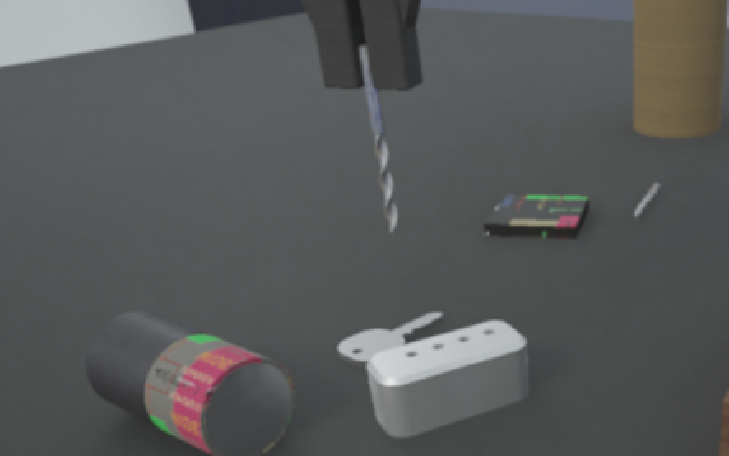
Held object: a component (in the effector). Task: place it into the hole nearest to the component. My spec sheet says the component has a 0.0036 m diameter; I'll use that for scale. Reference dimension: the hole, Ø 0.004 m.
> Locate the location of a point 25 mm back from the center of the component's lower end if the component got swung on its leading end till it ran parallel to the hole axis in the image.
(380, 144)
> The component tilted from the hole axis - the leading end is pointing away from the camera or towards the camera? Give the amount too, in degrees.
0 degrees
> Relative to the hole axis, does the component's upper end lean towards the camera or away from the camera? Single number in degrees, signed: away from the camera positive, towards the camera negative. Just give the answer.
0
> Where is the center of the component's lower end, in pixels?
(393, 229)
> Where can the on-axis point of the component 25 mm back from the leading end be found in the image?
(380, 144)
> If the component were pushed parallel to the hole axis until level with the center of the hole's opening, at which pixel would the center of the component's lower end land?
(411, 354)
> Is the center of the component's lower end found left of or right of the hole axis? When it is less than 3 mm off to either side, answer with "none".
none
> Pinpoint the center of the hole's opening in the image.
(411, 354)
